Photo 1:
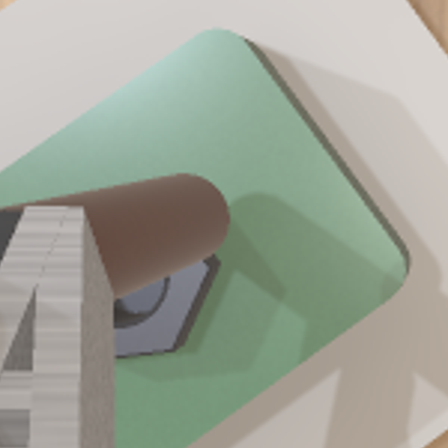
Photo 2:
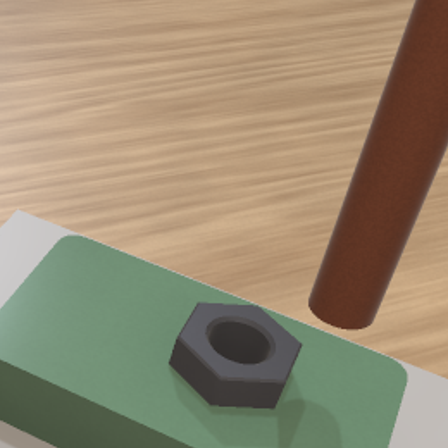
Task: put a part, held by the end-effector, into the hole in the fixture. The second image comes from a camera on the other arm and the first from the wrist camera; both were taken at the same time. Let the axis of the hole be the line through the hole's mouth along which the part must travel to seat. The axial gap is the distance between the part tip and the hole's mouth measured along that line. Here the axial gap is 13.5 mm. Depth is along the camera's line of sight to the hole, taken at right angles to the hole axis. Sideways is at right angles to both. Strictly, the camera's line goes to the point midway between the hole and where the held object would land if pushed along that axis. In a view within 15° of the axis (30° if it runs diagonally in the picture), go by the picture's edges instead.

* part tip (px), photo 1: [183, 218]
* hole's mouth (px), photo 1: [117, 278]
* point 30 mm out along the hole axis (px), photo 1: [50, 302]
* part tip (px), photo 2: [341, 308]
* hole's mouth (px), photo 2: [240, 339]
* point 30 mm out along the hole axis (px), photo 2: [295, 196]
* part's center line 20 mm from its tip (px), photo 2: [382, 202]
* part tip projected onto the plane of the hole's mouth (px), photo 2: [313, 368]
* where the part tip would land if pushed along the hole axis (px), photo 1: [203, 214]
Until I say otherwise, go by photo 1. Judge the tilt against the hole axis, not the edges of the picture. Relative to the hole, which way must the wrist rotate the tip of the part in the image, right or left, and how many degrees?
Left, 2.4 degrees
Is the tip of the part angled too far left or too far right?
Too far right
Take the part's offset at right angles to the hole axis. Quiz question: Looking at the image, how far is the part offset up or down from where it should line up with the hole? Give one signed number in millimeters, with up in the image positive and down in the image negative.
+7.6 mm
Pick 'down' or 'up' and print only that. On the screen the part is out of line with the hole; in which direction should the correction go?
down
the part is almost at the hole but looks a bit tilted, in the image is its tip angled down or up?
its tip is angled up.
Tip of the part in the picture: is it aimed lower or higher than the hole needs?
higher
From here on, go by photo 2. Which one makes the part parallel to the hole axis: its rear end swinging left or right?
right
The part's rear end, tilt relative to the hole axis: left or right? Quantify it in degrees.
2.9° left
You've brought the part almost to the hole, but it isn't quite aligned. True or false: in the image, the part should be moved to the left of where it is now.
True
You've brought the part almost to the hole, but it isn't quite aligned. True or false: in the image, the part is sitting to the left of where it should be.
False
